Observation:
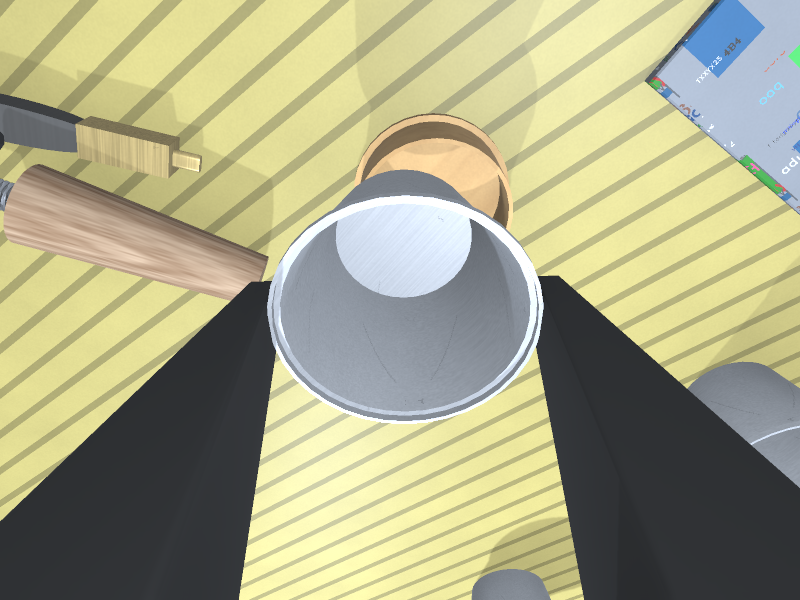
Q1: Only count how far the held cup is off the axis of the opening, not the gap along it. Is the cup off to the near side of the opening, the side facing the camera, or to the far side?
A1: far
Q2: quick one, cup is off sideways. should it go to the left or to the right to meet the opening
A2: to the right
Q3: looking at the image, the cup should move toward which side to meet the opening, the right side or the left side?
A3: the right side
